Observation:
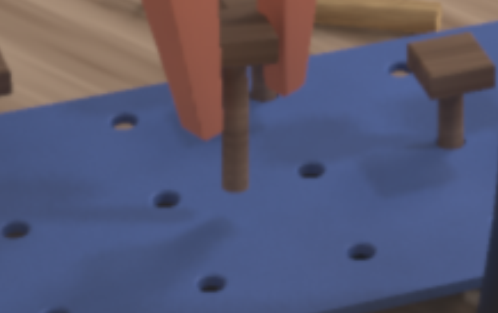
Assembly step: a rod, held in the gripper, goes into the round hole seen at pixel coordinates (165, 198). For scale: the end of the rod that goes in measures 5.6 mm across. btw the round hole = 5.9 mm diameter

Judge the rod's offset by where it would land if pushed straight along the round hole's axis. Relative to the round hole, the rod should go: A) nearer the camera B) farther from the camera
B
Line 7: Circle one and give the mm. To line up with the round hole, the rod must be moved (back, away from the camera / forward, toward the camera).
Back, away from the camera, 6.9 mm
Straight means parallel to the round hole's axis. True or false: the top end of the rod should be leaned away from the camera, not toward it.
False
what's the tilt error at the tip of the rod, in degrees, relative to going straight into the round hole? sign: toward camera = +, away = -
+5.6°
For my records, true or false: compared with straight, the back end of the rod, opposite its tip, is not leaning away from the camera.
False
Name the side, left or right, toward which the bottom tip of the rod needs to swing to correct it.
right
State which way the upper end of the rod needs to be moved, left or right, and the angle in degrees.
Left, 2.2 degrees
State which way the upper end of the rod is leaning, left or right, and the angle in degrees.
Right, 2.2 degrees
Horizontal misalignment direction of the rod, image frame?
right
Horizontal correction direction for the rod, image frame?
left
